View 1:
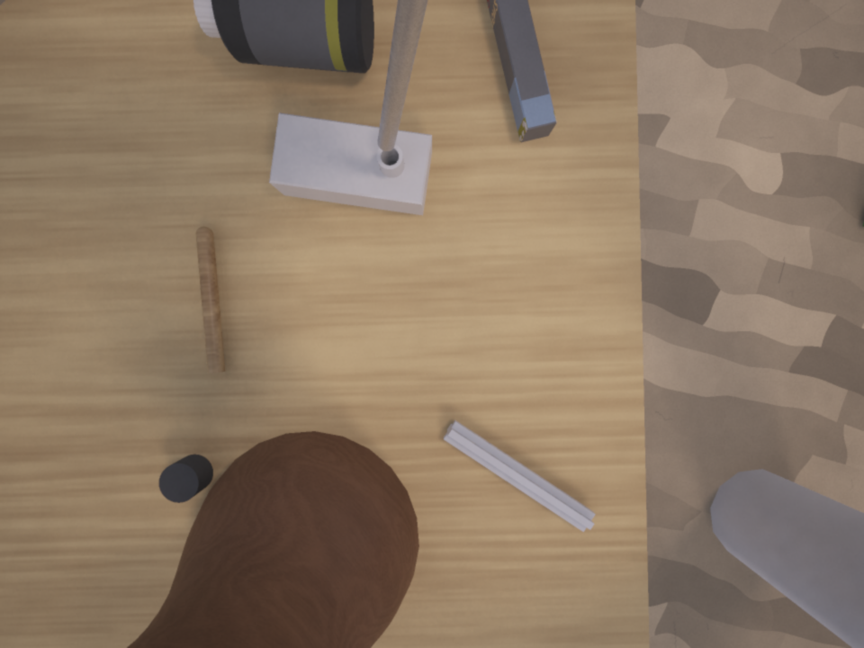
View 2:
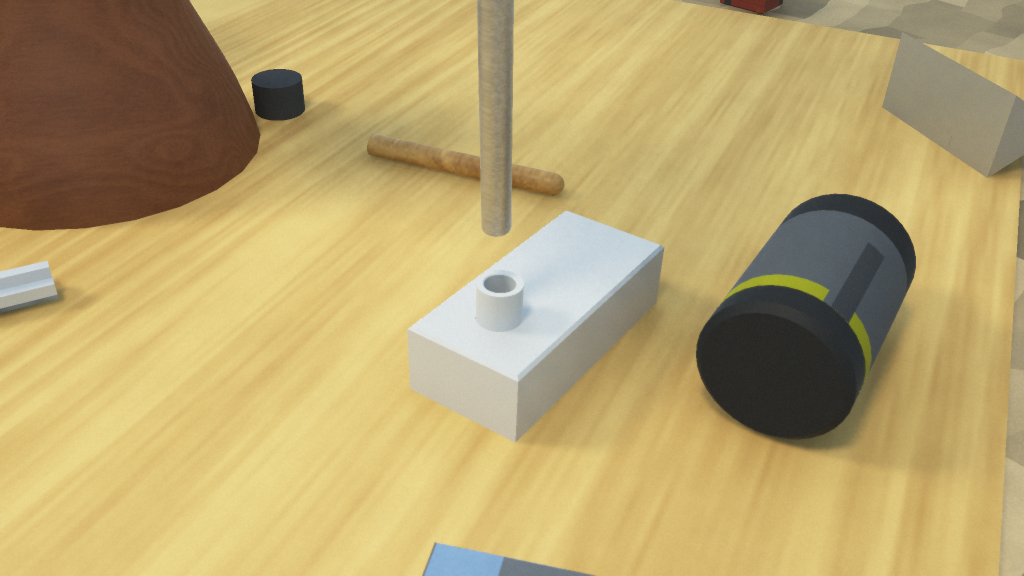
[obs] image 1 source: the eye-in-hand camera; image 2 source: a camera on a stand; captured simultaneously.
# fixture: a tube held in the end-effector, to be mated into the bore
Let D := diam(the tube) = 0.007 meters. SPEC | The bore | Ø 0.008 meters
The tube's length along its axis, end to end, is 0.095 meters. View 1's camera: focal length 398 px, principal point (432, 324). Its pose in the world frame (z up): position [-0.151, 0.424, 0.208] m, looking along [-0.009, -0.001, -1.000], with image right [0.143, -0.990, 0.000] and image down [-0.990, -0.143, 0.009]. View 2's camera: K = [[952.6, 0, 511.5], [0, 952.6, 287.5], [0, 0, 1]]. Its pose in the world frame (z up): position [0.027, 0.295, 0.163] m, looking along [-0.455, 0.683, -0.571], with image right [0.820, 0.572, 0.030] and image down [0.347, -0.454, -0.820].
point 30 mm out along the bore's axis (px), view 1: (381, 122)
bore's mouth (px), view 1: (389, 156)
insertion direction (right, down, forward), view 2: [-0.03, 0.82, 0.57]
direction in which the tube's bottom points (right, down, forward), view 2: [-0.01, 0.67, 0.74]
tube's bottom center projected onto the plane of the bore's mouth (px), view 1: (390, 158)
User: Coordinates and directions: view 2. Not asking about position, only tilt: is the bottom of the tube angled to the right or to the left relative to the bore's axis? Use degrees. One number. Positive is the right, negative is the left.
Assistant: 1
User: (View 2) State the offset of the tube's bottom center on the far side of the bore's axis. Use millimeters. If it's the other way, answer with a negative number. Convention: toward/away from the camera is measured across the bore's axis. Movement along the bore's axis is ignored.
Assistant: 0
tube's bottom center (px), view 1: (386, 142)
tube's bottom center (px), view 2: (496, 226)
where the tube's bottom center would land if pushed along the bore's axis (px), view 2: (495, 282)
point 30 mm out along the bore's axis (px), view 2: (503, 173)
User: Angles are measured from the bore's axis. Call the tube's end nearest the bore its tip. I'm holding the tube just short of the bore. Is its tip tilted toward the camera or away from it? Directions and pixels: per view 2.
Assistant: Away from the camera.
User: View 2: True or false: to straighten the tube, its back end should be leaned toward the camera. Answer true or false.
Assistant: false
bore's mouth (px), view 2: (500, 283)
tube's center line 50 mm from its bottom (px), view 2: (495, 42)
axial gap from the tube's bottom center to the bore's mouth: 16 mm
